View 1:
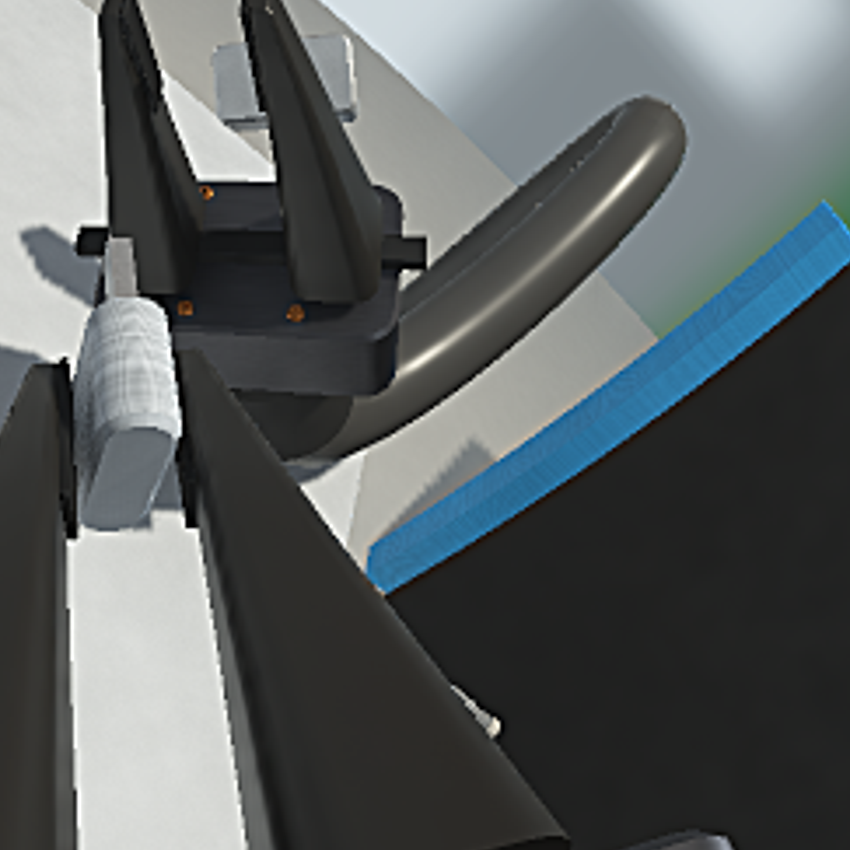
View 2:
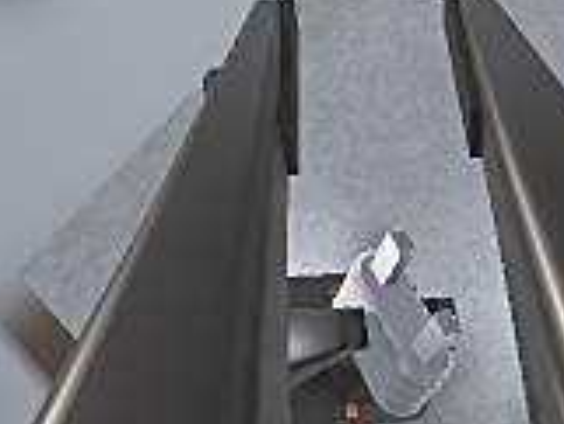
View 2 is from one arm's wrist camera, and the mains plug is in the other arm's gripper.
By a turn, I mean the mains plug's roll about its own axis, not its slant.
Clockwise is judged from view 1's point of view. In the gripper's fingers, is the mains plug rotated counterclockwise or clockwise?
Clockwise
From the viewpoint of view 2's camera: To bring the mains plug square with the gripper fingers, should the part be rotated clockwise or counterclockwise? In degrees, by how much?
Clockwise, 13.4 degrees
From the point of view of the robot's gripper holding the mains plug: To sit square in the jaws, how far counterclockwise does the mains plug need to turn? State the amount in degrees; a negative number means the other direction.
13.4
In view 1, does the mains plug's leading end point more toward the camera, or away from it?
Away
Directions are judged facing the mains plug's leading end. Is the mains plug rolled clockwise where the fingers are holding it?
No
